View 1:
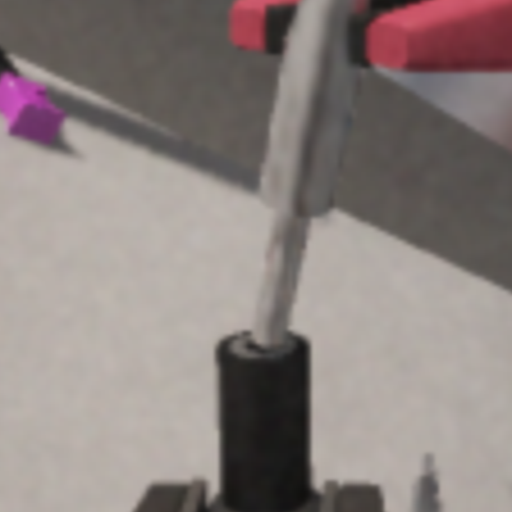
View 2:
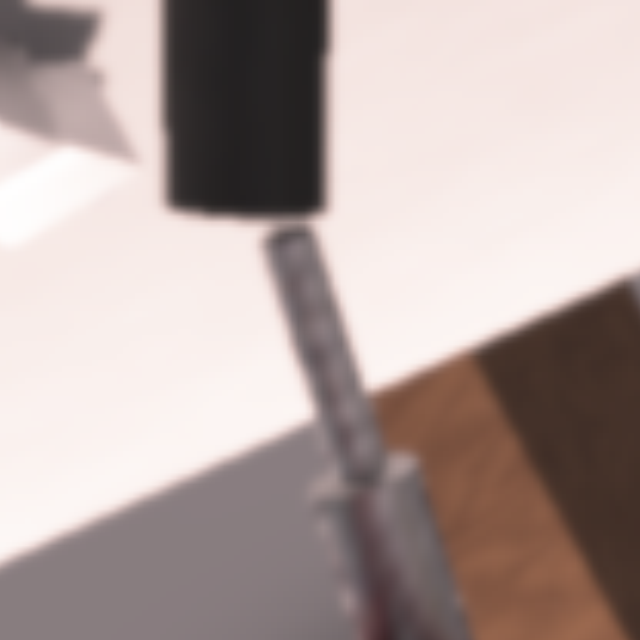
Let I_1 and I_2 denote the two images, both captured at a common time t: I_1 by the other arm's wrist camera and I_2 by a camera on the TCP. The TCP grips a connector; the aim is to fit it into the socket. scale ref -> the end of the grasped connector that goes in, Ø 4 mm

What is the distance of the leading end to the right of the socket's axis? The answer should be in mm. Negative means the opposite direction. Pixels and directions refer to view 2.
2.4
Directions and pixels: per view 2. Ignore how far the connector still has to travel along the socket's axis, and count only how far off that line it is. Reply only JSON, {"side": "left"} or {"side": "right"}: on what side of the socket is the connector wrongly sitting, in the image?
{"side": "right"}
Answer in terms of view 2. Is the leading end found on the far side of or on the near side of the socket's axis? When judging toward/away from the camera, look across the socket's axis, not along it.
Far side
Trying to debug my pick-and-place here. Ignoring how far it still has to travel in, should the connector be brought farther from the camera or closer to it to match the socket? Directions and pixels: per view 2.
Closer
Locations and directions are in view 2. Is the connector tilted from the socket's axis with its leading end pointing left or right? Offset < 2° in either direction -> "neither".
Left
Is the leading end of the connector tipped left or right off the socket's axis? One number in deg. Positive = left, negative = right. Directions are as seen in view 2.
17
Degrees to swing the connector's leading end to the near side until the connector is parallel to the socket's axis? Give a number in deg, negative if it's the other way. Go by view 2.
0
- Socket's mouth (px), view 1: [263, 345]
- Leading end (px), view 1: [267, 341]
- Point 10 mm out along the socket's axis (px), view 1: [261, 262]
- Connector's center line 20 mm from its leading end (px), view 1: [299, 183]
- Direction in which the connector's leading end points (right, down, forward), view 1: [-0.21, 0.87, 0.45]
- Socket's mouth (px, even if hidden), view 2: [247, 207]
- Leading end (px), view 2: [284, 227]
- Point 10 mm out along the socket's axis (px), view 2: [248, 355]
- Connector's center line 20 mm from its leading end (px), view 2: [371, 502]
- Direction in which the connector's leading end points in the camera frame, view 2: [-0.23, -0.89, -0.39]
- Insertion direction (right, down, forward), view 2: [0.06, -0.94, -0.34]
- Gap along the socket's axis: 1.5 mm
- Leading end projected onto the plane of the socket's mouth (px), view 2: [284, 205]
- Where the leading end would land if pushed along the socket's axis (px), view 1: [267, 354]
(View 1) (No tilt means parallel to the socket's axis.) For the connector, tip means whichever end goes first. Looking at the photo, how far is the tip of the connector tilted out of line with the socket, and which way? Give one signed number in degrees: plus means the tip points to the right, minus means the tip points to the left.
-10°
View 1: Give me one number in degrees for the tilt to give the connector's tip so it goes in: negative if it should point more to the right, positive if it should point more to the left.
-10°
